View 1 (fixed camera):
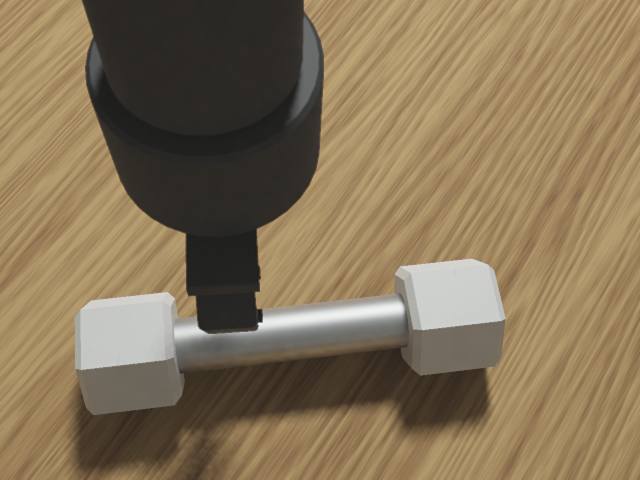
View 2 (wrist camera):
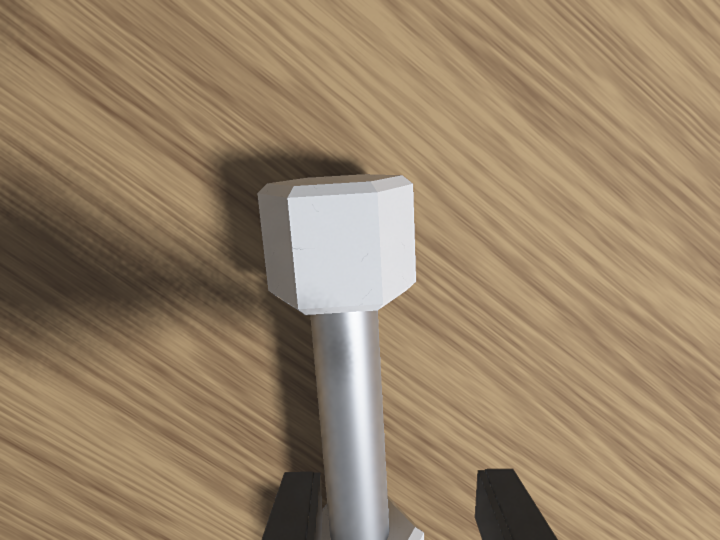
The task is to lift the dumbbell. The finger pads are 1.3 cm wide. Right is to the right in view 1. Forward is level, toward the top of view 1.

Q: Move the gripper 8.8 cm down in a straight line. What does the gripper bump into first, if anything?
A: The dumbbell
